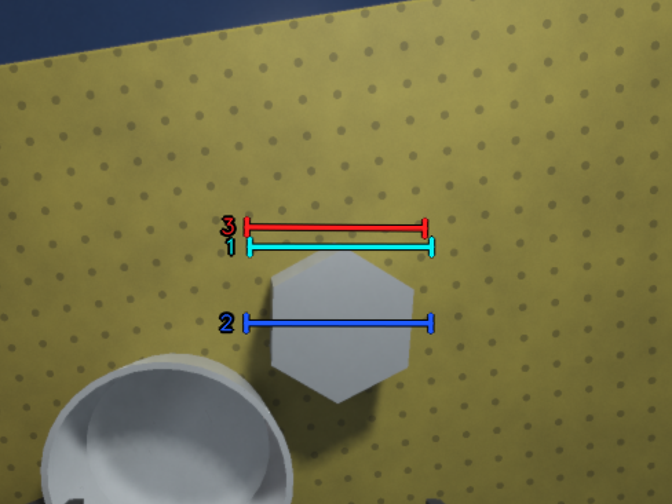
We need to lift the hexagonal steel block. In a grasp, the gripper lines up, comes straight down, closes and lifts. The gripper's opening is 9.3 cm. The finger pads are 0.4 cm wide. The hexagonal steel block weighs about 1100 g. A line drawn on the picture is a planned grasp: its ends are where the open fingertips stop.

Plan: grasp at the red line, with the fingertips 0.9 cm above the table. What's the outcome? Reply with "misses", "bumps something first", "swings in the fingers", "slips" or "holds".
misses
